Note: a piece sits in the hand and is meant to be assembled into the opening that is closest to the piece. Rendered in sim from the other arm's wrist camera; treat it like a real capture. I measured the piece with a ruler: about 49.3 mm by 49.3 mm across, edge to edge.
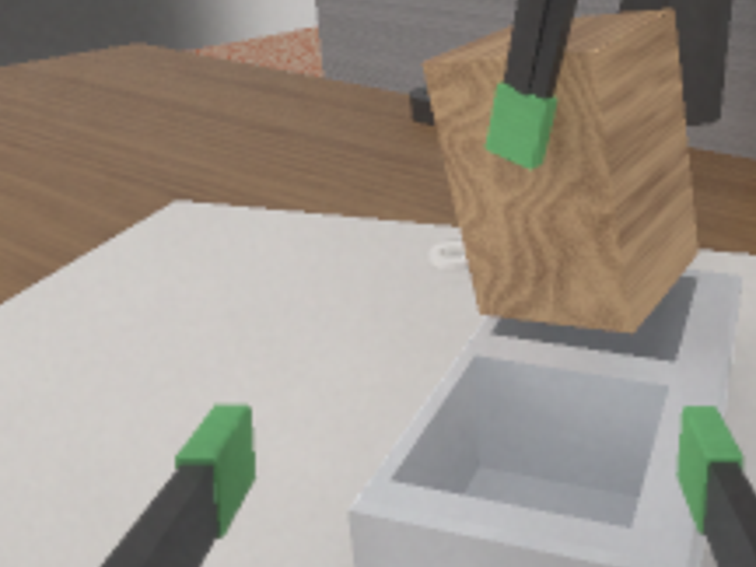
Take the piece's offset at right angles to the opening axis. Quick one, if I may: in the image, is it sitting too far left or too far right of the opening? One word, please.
left

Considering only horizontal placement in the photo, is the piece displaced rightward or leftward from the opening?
It's displaced leftward.

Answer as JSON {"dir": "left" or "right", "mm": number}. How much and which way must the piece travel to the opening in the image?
{"dir": "right", "mm": 3}

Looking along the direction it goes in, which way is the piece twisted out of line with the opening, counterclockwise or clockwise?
It's twisted 14° clockwise out of line.

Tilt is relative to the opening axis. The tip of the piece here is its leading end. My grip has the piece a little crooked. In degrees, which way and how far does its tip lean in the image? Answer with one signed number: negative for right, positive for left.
-10°
